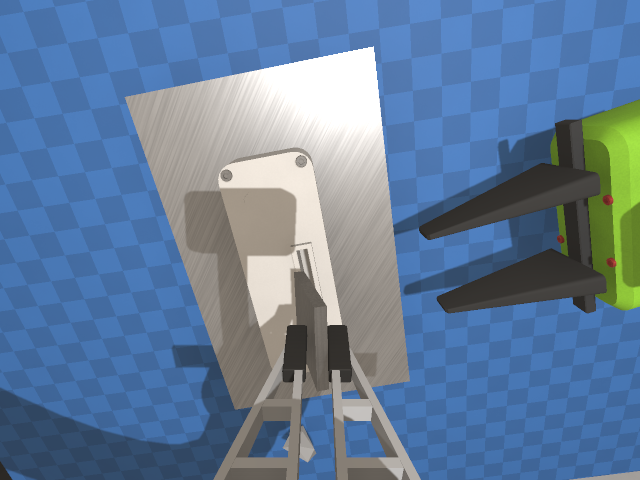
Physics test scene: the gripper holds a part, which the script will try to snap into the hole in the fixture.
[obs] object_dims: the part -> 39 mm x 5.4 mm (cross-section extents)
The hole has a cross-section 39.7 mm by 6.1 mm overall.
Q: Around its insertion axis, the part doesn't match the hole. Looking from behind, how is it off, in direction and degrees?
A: Clockwise by 9.3°

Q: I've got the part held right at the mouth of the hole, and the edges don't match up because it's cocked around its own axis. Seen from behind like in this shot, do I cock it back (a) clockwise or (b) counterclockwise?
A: b

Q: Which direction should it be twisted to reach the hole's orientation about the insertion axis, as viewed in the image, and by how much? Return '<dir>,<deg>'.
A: counterclockwise,9.3

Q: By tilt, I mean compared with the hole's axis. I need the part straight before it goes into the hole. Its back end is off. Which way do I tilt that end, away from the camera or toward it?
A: Away from the camera.

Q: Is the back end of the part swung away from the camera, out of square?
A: No

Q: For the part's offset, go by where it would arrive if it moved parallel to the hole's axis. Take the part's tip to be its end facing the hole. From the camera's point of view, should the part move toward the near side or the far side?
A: Toward the near side.

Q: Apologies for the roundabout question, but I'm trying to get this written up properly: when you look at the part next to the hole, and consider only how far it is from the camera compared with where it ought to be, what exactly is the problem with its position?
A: It's too far from the camera

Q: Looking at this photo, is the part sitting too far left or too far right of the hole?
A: It's sitting too far left.

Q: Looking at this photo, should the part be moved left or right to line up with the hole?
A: It should be moved right.

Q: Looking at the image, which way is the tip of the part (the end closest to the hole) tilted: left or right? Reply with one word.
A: left
